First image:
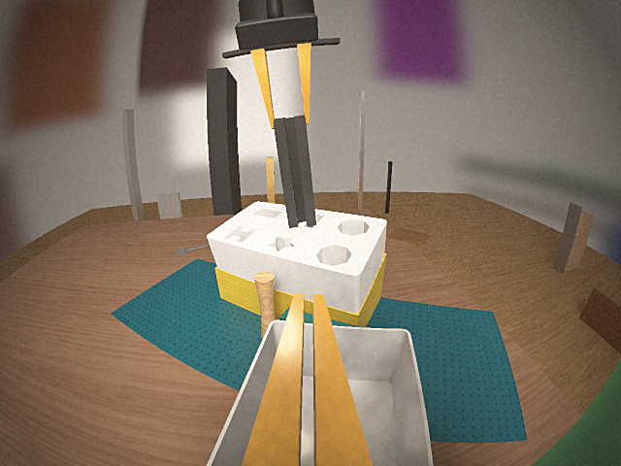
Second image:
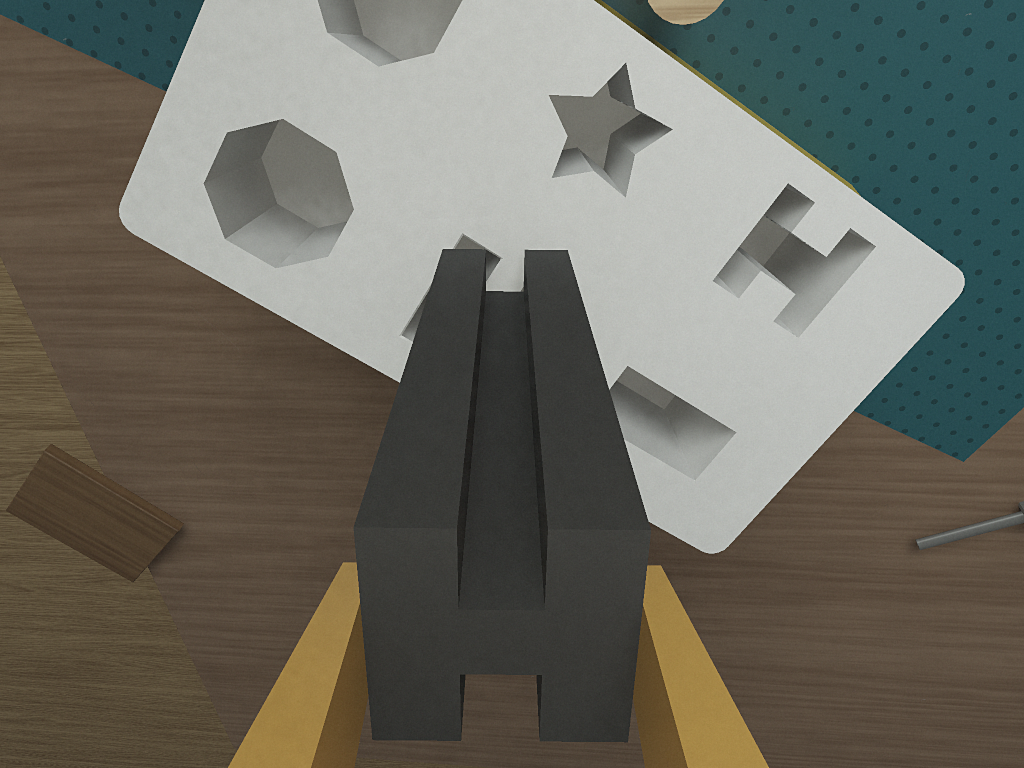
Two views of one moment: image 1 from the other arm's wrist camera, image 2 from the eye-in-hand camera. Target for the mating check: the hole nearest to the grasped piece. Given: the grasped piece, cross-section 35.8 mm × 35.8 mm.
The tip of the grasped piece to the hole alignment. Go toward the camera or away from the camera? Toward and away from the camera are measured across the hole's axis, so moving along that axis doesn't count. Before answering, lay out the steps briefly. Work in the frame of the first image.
The first image: tip at (302, 220), hole at (306, 219)
The second image: tip at (504, 309), hole at (483, 318)
Let g be the gap along the axis, d the offset away from the first image's camera, and s the offset to the right in the first image
s ≈ -6.3 mm
In the first image it looks -0.4 mm out along the axis: 0.89 g + 0.46 d = -0.4
In the second image it looks -3.3 mm out along the axis: 0.33 g + 0.94 d + 0.09 s = -3.3
Solving: g = 1.3 mm, d = -3.4 mm
Final answer: Away
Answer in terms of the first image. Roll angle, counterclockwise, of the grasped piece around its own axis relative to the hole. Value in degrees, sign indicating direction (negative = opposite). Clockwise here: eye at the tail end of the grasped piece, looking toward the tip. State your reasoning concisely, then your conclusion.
Across its tip, its midline runs from (289, 221) to (315, 218)
Matched to the hole, that would run from (290, 218) to (313, 222)
So it's rolled about 32° counterclockwise
Final answer: +32
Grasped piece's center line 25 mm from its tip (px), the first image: (300, 203)
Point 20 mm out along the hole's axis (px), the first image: (305, 206)
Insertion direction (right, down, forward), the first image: [0.10, 0.85, 0.51]
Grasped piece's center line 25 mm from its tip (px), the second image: (504, 339)
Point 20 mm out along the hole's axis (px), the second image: (481, 342)
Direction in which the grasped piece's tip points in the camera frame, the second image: [0.00, -0.41, 0.91]
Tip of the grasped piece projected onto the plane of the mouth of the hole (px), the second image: (504, 307)
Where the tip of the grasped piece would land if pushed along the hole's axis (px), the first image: (302, 221)
